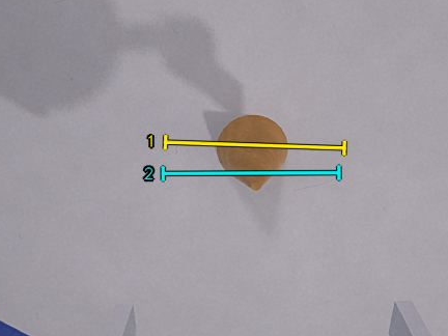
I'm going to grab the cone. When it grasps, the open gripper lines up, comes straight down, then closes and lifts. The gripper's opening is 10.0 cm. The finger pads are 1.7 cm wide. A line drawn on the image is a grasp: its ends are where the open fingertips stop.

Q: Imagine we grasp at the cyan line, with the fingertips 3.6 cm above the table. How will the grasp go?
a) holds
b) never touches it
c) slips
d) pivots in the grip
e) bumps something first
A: a
